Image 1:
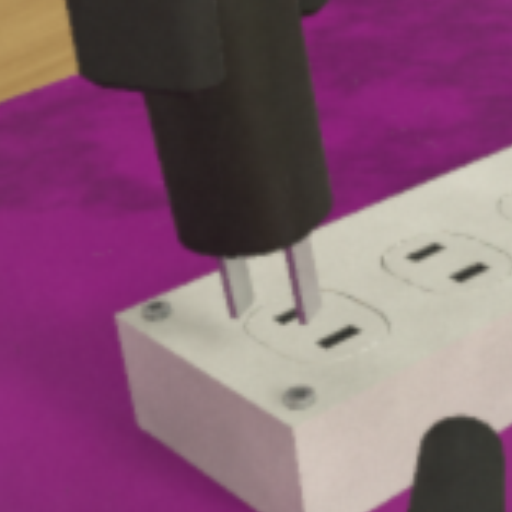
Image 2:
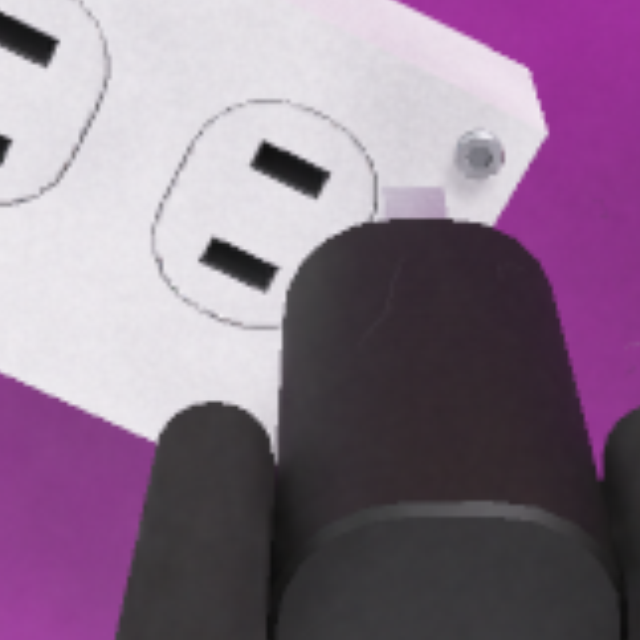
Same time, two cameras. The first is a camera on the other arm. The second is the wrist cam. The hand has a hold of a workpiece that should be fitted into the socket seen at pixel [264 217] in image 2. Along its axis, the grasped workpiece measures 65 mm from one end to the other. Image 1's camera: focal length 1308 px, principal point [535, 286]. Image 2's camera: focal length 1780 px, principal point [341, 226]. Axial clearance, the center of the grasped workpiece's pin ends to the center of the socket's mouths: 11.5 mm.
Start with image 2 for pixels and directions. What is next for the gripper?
Tilt the workpiece's rear end 4° toward the viewer, pivoting on its tip. Turn it 27° clockwise, as seen from its rear end. Shift the workpiece 15.9 mm to the left and 2.0 mm away from the viewer. Then guide it straight in.
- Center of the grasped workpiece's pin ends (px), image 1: [277, 314]
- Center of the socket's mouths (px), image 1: [316, 324]
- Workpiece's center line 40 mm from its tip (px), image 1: [230, 89]
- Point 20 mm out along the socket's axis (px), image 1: [305, 226]
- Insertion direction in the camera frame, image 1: [0.02, 0.87, 0.49]
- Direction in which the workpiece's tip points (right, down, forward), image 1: [0.08, 0.87, 0.48]
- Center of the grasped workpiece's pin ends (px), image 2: [411, 246]
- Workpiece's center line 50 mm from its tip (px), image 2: [437, 520]
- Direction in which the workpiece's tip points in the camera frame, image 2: [-0.01, -0.42, 0.91]
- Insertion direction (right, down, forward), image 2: [0.01, -0.36, 0.93]
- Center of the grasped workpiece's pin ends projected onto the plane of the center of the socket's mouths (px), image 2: [408, 207]
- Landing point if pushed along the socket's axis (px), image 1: [284, 371]
